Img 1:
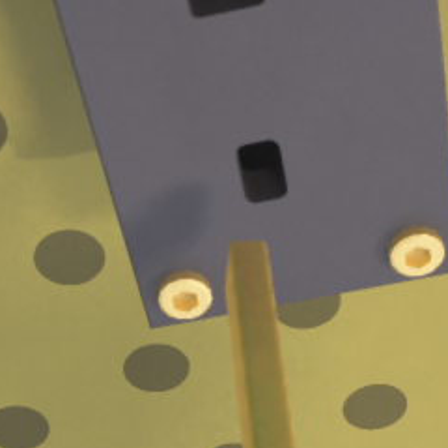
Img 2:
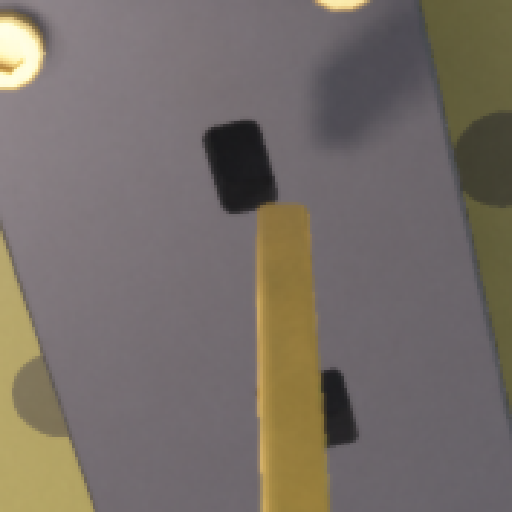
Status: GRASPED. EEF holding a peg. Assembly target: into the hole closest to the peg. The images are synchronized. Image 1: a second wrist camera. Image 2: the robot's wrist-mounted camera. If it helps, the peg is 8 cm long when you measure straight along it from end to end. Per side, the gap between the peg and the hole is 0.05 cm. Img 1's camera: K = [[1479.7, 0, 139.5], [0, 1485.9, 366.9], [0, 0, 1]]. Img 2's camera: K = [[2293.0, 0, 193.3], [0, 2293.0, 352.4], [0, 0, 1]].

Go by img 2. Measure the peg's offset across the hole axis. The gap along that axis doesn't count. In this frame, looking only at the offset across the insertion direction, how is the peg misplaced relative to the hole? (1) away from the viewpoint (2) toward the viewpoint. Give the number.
2
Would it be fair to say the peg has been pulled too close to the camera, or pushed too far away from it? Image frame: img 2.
pulled
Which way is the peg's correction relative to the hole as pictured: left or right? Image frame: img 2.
Left
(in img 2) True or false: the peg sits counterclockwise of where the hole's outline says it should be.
False.
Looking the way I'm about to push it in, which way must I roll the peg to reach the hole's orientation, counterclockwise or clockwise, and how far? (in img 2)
Counterclockwise, 14.4°.
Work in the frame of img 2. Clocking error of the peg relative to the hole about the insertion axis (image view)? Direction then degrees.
CW 14.4 deg
